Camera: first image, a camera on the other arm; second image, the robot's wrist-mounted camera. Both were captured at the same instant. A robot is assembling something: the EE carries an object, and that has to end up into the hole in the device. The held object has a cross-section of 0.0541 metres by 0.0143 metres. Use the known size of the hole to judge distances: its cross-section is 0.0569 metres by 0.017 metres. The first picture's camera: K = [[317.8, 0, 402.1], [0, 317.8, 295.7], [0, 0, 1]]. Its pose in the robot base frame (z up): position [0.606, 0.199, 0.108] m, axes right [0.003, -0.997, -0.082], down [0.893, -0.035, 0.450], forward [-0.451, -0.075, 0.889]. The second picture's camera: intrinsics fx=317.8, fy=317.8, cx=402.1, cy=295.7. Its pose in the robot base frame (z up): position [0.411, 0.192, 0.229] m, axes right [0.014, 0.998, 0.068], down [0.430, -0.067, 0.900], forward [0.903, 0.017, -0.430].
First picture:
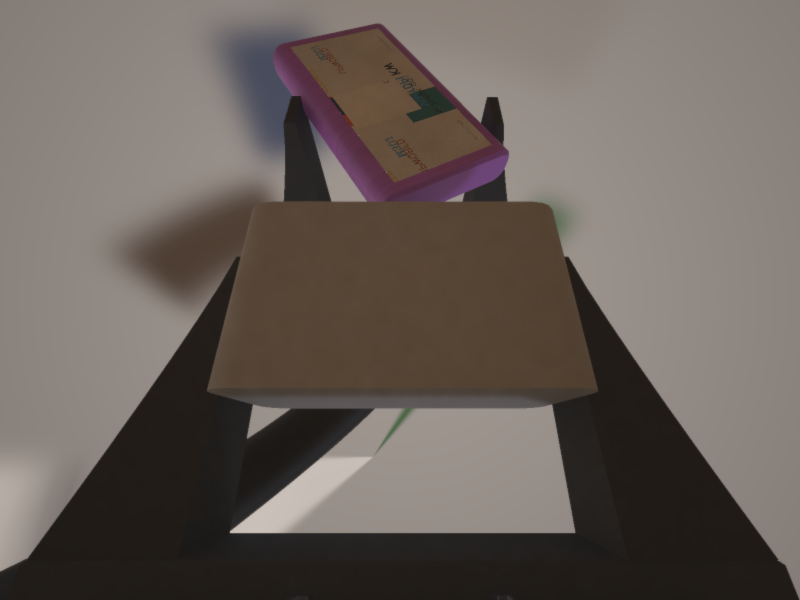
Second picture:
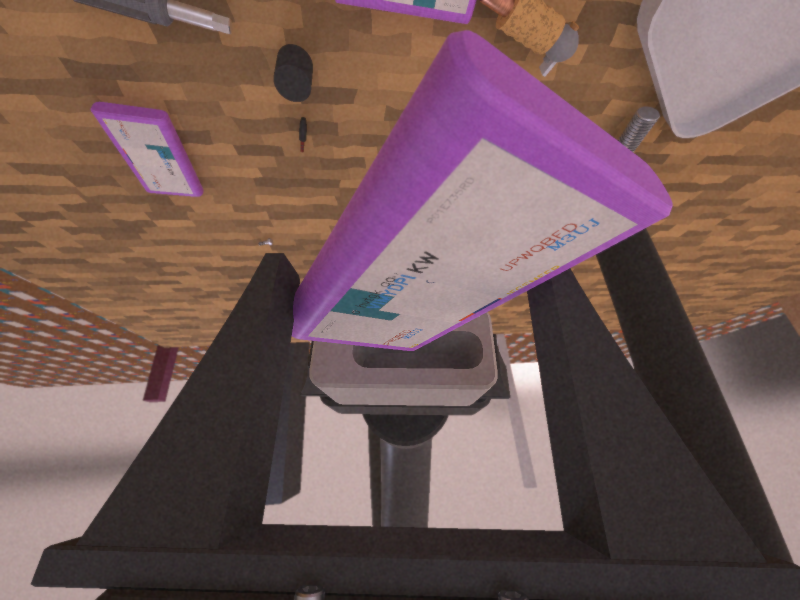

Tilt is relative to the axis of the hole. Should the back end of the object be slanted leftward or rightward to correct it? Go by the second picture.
It should be slanted leftward.

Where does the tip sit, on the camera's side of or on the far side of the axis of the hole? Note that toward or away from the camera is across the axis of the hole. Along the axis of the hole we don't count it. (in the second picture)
far side

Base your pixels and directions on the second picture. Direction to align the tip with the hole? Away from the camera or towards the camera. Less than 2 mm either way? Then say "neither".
towards
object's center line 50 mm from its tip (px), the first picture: [378, 104]

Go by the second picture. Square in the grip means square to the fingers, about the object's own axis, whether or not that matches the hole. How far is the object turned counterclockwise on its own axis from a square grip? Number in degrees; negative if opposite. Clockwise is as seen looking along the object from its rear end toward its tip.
5.6
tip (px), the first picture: [449, 188]
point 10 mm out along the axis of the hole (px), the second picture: [418, 341]
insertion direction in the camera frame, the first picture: [0.00, 0.91, -0.42]
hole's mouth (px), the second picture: [417, 349]
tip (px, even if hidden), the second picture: [358, 328]
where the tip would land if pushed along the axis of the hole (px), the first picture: [454, 245]
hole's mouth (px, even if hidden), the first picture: [382, 245]

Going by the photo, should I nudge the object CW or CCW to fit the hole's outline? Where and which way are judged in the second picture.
Nudge it 5.0° CW.
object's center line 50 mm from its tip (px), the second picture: [437, 262]
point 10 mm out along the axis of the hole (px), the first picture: [383, 220]
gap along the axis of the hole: 23.3 mm
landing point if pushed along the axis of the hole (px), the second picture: [366, 347]

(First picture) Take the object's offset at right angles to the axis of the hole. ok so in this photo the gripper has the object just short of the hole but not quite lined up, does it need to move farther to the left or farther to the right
farther to the left
